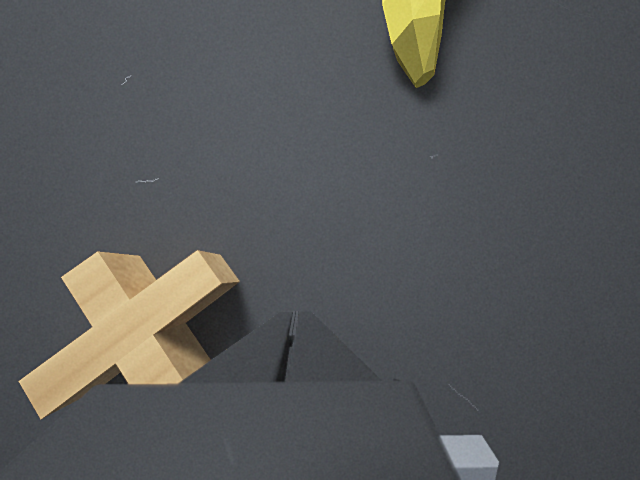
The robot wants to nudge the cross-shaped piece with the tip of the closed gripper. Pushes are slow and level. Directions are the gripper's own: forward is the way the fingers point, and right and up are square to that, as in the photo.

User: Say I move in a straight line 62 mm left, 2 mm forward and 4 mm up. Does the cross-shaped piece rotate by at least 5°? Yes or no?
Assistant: Yes

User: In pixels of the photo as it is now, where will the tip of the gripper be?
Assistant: (158, 307)

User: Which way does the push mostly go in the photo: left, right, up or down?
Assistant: left

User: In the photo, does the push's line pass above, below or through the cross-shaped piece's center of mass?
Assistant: Above it

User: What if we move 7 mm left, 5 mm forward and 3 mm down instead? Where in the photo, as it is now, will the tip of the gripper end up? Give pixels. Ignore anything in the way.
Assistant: (281, 316)

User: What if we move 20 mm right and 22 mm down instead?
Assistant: (340, 358)

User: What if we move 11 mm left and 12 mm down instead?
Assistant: (272, 339)

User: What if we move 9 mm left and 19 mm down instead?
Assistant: (278, 352)

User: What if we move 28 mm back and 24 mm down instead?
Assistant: (291, 414)
